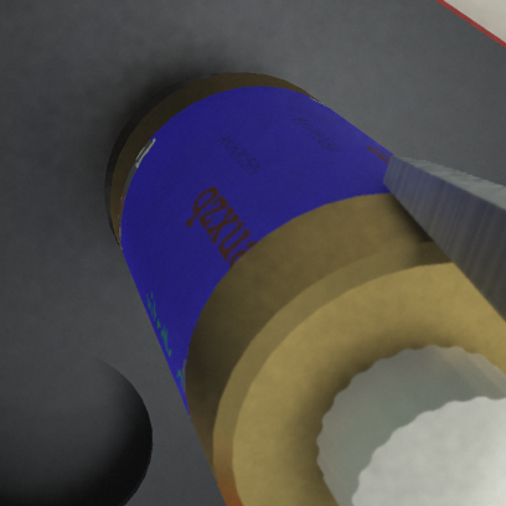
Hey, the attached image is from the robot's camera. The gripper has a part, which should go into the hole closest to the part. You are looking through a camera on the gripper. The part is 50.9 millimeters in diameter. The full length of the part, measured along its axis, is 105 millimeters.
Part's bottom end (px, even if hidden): (227, 190)
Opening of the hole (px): (216, 188)
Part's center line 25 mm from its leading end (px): (260, 234)
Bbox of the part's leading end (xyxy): [118, 81, 335, 290]
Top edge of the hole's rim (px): (223, 72)
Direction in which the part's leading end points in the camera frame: [-0.08, -0.44, 0.89]
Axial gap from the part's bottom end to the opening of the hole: 20.7 mm
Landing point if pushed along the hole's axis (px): (209, 173)
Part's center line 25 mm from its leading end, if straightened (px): (254, 217)

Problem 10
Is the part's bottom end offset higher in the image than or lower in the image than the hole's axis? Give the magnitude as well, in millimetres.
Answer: 3.6 mm higher

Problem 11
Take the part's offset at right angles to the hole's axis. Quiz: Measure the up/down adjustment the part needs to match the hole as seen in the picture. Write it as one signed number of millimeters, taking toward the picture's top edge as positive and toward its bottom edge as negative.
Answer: -3.6 mm

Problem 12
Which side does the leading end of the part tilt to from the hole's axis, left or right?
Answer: Left

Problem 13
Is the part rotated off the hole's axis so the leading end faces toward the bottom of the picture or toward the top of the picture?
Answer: Up

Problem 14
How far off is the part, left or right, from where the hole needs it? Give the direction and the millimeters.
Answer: 2.0 mm left
